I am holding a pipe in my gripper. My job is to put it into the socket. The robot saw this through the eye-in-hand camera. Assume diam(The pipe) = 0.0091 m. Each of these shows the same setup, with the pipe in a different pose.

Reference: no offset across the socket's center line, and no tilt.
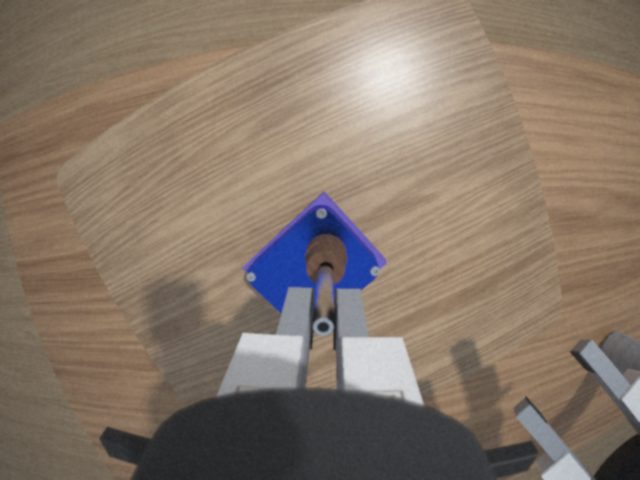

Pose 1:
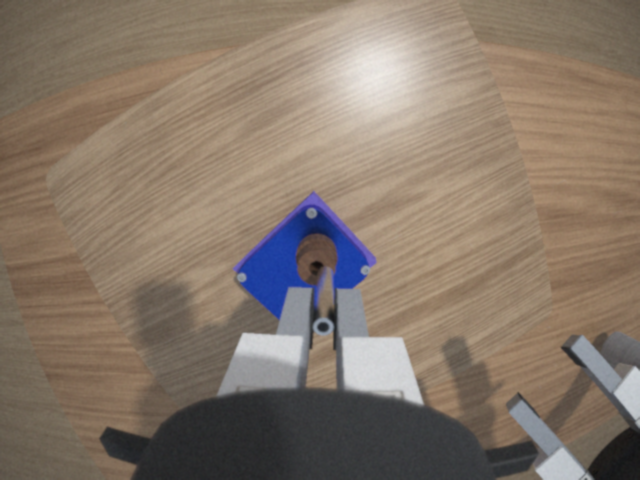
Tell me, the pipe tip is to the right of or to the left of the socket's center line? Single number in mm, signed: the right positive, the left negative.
5.3

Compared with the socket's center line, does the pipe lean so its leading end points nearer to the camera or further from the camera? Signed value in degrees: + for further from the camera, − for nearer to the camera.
0.0
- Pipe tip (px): (325, 273)
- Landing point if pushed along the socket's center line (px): (325, 268)

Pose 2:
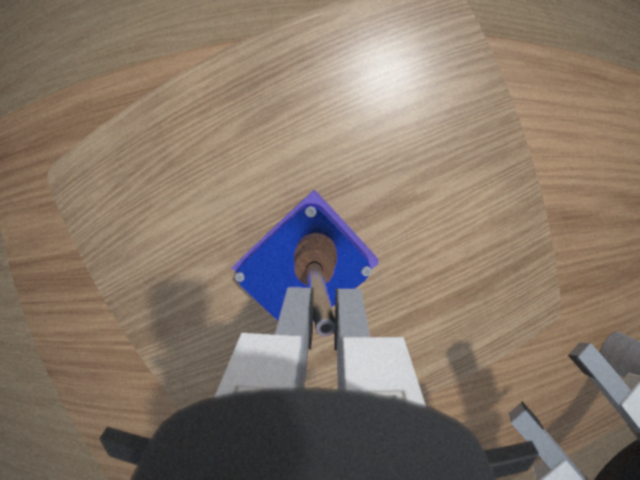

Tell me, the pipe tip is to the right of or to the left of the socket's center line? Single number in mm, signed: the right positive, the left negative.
0.0

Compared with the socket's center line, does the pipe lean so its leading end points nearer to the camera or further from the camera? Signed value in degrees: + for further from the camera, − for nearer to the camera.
-2.0
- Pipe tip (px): (313, 270)
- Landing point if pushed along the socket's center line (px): (314, 269)

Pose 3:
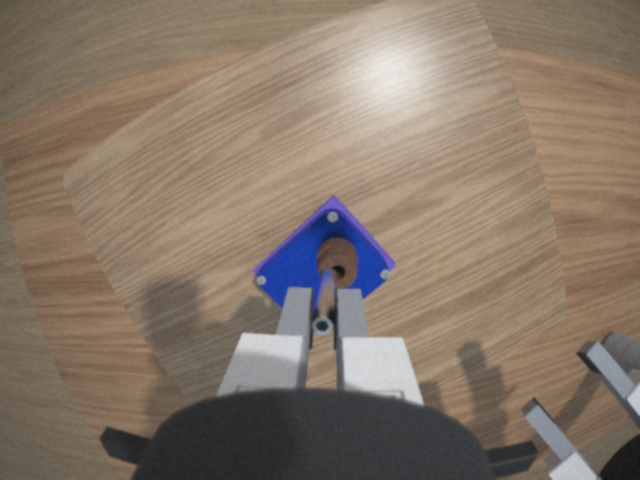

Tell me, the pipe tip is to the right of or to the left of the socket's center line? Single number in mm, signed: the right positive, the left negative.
-4.8

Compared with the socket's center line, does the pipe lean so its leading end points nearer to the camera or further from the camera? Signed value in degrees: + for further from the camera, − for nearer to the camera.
1.8
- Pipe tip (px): (329, 275)
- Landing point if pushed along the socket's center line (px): (329, 270)

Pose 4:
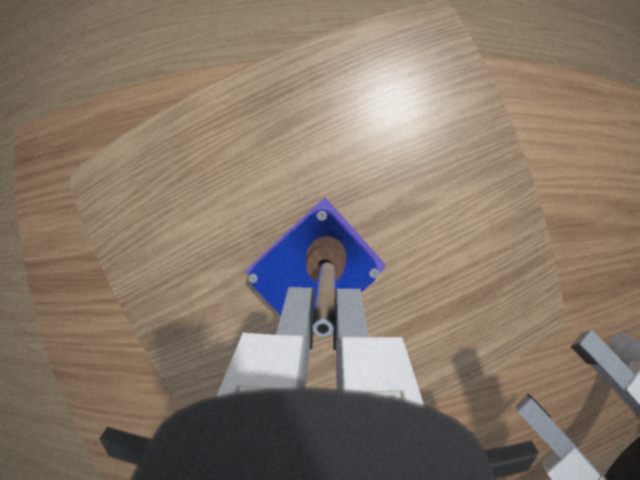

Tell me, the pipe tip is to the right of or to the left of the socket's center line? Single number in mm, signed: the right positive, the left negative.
1.8

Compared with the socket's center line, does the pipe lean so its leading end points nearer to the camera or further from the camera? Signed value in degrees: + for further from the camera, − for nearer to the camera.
-8.6
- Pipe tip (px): (327, 270)
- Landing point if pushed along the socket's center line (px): (328, 263)
